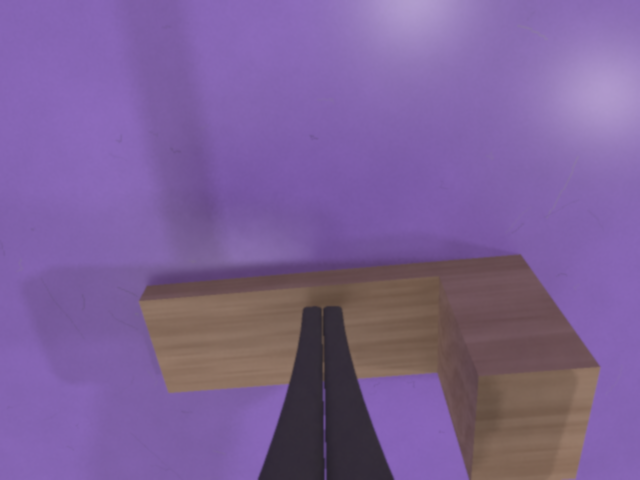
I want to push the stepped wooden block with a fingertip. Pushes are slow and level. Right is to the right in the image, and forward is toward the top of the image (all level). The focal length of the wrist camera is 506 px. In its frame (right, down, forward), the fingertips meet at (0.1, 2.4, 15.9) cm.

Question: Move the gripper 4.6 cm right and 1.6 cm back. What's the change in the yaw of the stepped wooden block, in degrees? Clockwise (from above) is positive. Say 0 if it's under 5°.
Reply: 0

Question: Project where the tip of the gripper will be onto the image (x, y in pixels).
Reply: (461, 354)

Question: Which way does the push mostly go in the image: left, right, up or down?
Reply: right

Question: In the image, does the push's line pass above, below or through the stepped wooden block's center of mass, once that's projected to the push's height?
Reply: Through it

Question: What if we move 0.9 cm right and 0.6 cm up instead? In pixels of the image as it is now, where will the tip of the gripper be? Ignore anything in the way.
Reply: (351, 328)
